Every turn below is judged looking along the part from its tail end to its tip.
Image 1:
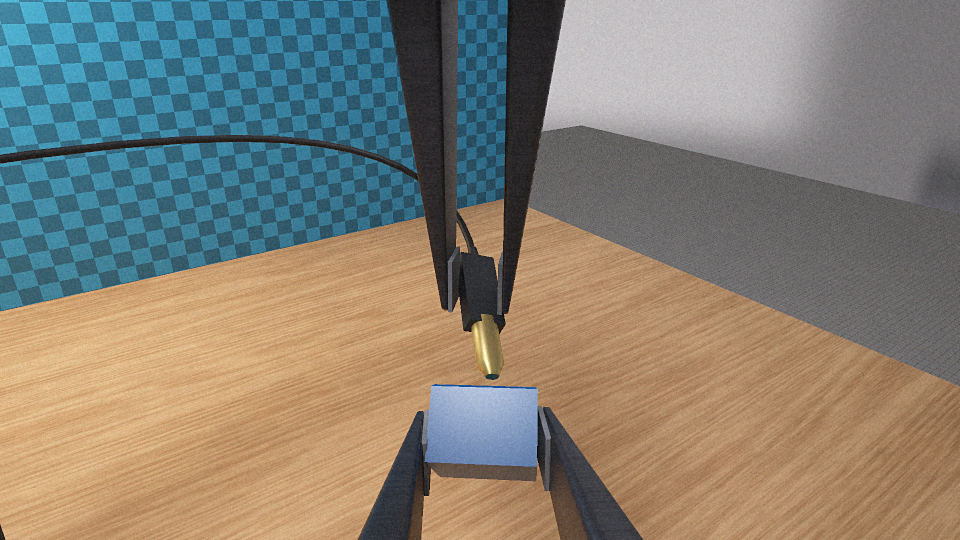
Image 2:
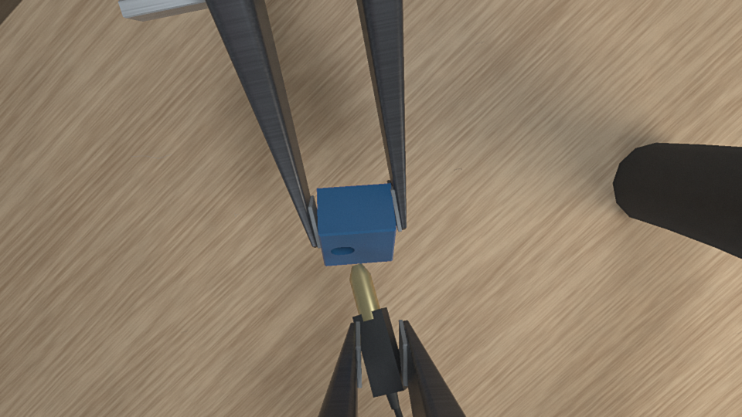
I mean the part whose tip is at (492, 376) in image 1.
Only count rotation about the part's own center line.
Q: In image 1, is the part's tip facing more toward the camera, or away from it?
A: Toward

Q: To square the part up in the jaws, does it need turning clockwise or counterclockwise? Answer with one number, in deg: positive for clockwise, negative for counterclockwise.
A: 23.8
